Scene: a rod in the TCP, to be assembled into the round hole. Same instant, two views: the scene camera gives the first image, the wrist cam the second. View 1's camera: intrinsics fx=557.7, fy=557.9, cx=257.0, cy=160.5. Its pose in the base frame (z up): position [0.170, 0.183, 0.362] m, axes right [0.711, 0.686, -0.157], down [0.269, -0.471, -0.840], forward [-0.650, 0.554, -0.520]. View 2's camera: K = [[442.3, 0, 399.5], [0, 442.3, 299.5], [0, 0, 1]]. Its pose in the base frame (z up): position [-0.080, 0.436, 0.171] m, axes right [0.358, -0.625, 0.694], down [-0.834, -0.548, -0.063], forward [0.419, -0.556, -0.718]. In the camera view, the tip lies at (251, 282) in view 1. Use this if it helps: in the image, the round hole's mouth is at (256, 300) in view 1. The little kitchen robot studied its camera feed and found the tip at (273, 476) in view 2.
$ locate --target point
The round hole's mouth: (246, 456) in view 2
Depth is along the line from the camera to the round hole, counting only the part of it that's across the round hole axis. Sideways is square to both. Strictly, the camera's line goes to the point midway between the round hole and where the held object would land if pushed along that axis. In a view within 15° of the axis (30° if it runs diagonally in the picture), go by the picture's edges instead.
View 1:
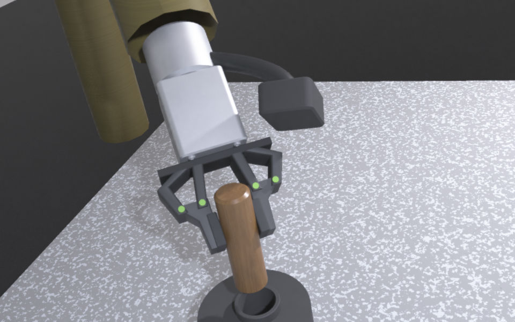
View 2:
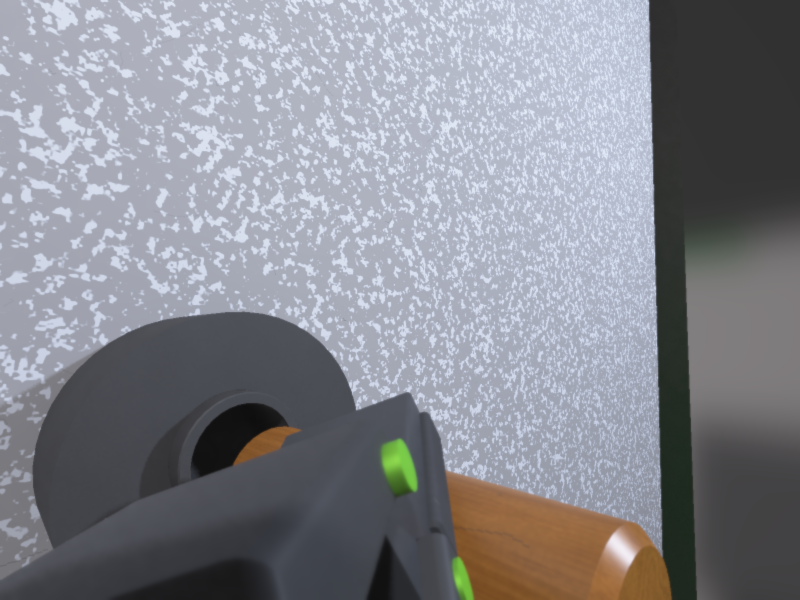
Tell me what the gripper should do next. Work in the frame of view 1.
It's lined up and straight, so guide it straight in.
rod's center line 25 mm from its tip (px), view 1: (246, 258)
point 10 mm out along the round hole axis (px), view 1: (254, 291)
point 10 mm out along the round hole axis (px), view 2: (262, 463)
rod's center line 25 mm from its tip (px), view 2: (331, 503)
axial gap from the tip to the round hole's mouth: 17.6 mm
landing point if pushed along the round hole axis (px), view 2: (242, 462)
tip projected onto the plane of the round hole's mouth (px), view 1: (255, 299)
